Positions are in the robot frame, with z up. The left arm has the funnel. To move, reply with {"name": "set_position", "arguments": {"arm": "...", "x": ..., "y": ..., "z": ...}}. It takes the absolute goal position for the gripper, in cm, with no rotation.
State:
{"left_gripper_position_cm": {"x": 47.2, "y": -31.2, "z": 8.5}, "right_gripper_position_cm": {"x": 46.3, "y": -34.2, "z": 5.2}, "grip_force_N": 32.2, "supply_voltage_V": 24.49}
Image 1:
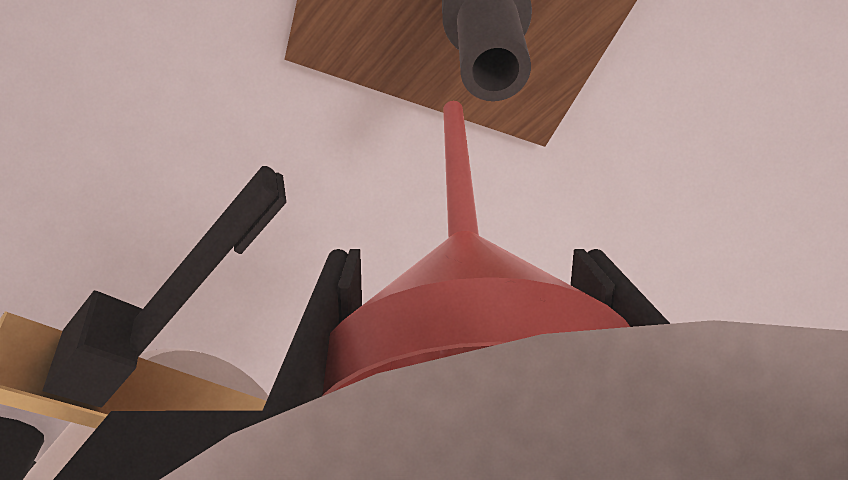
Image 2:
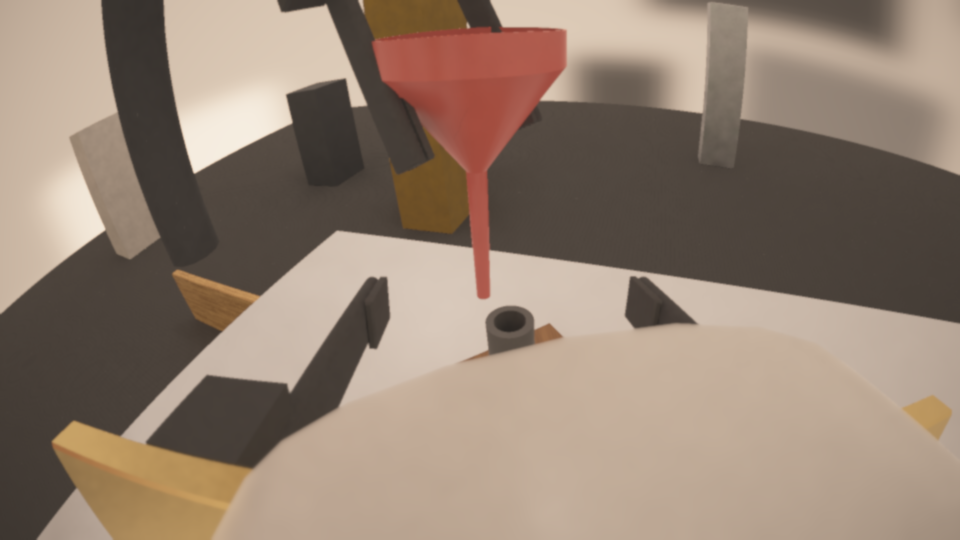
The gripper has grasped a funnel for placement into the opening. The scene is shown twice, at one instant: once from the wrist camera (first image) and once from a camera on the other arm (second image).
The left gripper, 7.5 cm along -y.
{"name": "set_position", "arguments": {"arm": "left", "x": 47.2, "y": -38.7, "z": 8.5}}
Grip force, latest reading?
32.2 N
